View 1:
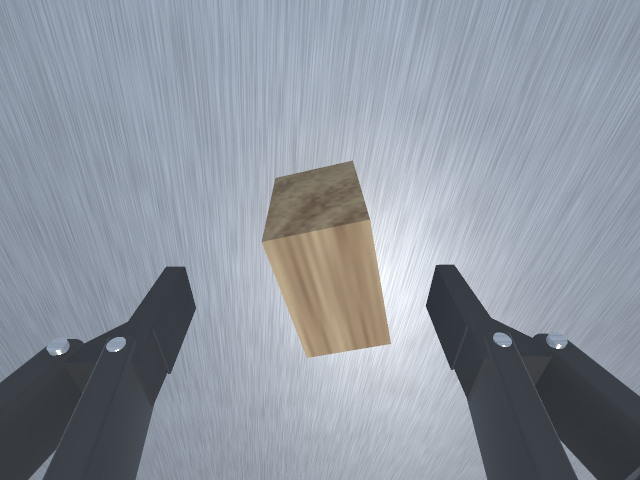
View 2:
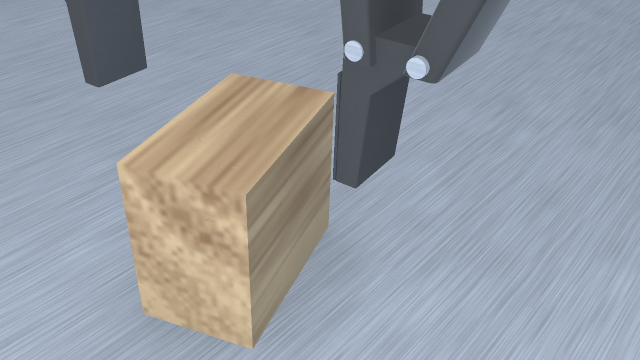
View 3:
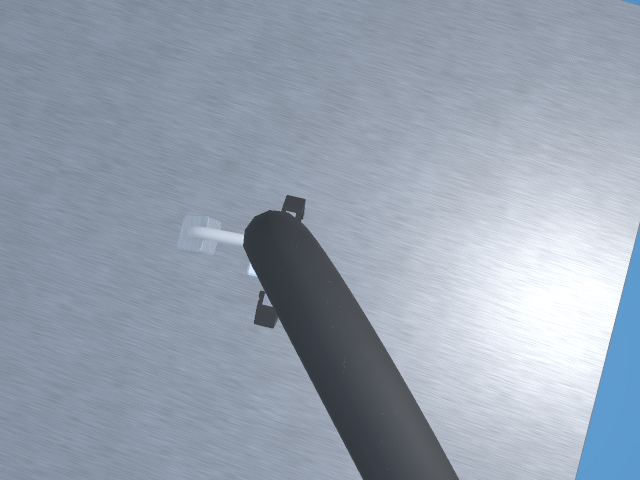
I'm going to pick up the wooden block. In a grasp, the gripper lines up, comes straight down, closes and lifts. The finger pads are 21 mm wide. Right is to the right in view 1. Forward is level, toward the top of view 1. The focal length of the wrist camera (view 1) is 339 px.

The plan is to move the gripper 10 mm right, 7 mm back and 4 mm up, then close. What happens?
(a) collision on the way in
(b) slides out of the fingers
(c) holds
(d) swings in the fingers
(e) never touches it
e

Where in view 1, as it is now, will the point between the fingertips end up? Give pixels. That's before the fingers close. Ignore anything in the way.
(337, 307)

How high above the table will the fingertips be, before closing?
56 mm
